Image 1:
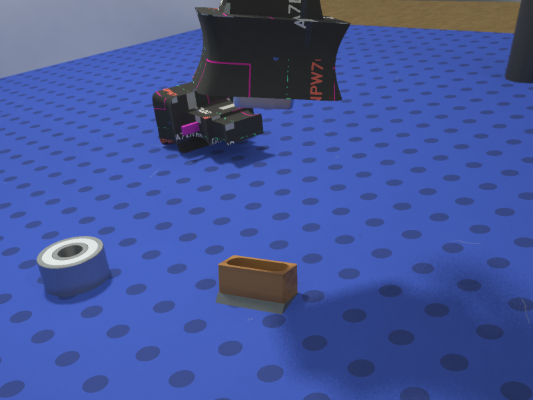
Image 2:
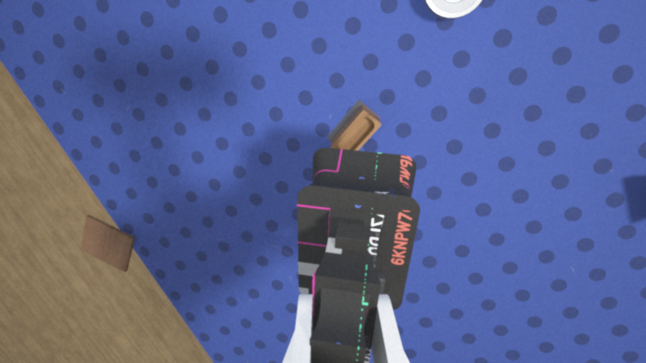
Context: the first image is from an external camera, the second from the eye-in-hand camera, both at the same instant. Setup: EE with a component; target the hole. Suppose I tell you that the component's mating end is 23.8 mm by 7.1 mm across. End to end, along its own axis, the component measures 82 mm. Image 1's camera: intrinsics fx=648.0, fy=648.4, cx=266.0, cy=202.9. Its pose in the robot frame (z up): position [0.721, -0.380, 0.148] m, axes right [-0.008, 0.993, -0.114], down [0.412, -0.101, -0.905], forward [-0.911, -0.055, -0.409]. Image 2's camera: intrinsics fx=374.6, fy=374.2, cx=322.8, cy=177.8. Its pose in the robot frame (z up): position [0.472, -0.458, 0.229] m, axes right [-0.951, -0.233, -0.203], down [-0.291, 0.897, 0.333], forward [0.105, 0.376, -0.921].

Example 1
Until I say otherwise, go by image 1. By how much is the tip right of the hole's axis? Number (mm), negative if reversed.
+3.9

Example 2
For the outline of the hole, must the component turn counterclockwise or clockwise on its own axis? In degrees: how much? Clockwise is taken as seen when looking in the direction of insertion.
Clockwise, 36.3°

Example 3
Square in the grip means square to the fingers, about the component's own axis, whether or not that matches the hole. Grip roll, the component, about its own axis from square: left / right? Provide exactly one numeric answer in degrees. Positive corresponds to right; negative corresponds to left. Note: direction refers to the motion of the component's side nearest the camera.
-1.4

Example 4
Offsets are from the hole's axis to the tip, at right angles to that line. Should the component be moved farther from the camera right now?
No

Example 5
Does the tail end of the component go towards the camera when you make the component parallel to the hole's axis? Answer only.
No

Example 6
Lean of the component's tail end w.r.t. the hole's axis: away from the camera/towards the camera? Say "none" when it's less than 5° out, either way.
Towards

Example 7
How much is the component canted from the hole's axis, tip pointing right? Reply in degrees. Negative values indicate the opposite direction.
-5.5

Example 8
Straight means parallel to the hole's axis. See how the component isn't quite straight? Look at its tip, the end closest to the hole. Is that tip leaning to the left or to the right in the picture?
Left
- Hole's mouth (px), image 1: (257, 264)
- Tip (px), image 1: (263, 106)
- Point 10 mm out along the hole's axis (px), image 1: (256, 241)
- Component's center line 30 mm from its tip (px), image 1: (268, 29)
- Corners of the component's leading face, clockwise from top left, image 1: (233, 104), (289, 106), (292, 109), (235, 107)
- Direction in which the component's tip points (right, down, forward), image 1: [-0.08, 0.94, 0.34]
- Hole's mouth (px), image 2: (355, 136)
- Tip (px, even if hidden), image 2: (360, 198)
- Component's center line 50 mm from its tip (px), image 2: (348, 284)
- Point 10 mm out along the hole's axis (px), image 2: (356, 143)
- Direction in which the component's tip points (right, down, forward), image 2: [0.17, -0.52, 0.84]
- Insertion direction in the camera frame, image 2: [0.04, -0.46, 0.89]
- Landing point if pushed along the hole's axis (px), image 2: (355, 143)
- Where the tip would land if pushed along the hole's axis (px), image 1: (266, 263)

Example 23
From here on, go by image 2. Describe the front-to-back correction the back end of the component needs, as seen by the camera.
Leaning toward the camera

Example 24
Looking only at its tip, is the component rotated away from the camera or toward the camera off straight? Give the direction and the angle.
Toward the camera, 3.3°

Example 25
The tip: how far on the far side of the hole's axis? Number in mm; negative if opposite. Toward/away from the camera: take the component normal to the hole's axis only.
+4.0
